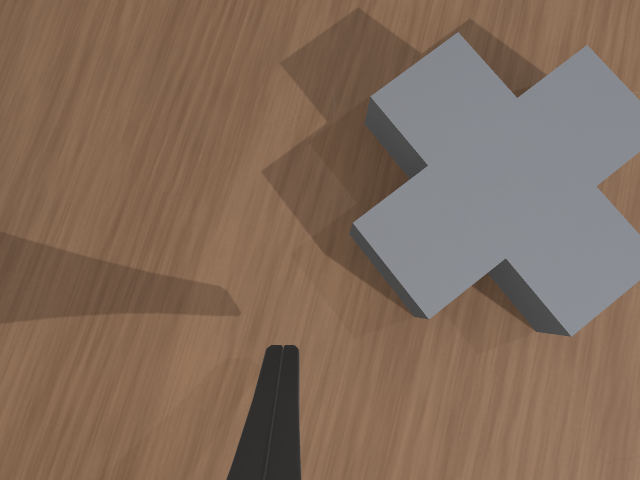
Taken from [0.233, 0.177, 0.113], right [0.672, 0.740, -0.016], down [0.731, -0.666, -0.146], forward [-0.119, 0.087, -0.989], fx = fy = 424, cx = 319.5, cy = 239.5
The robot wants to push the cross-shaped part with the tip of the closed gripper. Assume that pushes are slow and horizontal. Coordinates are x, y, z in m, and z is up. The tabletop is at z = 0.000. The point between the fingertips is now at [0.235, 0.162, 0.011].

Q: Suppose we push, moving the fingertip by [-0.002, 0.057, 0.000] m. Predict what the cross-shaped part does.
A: It slides, and turns clockwise by about 10° (seen from above).

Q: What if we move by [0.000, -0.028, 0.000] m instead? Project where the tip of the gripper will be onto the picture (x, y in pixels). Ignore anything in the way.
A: [192, 435]
